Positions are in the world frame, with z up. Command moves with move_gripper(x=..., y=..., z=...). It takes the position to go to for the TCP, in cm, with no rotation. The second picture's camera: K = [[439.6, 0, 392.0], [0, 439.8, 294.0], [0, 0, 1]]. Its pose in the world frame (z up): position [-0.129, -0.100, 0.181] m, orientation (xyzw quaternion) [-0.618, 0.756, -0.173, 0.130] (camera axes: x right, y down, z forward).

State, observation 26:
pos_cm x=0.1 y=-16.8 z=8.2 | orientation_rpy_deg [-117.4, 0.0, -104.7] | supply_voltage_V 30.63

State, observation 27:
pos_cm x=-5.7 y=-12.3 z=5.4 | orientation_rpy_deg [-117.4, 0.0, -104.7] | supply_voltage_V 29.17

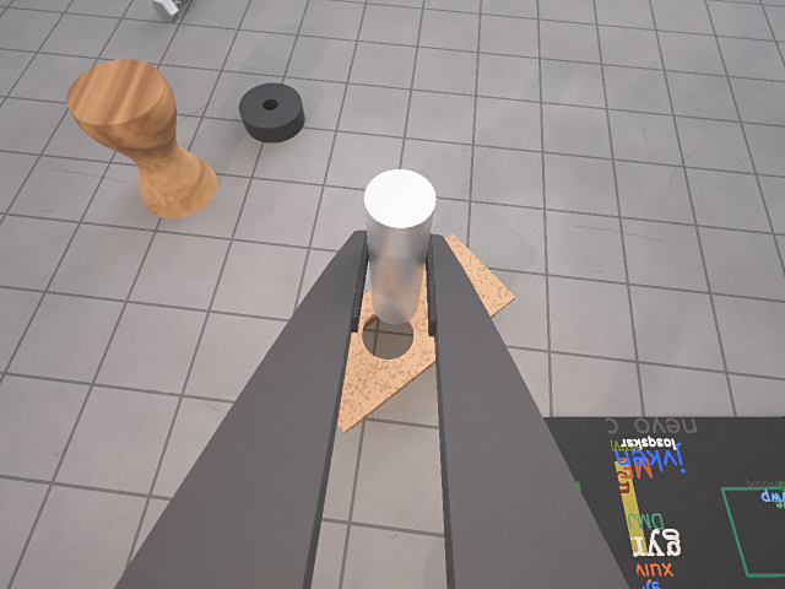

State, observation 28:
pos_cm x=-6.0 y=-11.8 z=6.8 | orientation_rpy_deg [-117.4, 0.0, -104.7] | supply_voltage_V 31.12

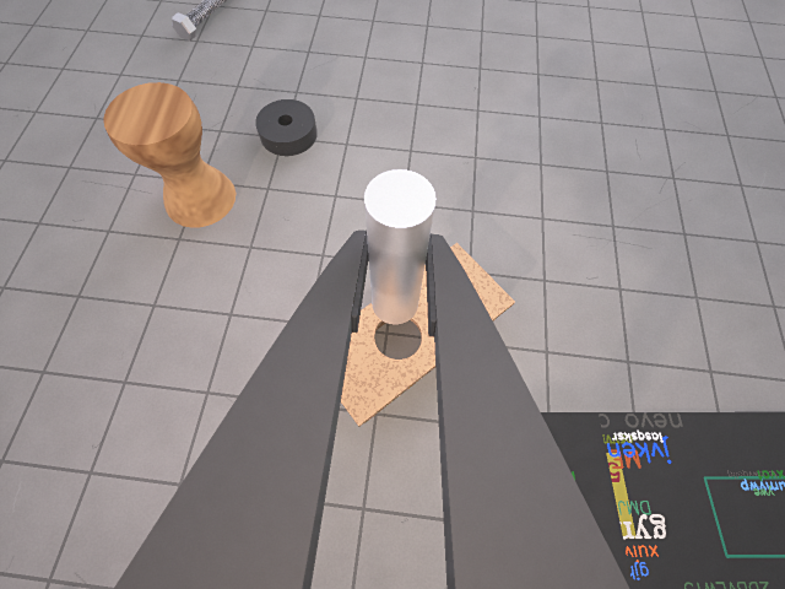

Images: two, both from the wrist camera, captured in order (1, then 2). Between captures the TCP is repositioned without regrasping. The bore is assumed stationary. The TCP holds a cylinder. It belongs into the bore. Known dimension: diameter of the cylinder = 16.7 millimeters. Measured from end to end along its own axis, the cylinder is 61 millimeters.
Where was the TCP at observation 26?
x=0.1 y=-16.8 z=8.2
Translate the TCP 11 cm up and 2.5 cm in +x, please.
move_gripper(x=-3.5, y=-11.8, z=17.8)
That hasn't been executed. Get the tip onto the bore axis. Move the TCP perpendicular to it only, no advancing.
move_gripper(x=-6.6, y=-11.8, z=6.8)
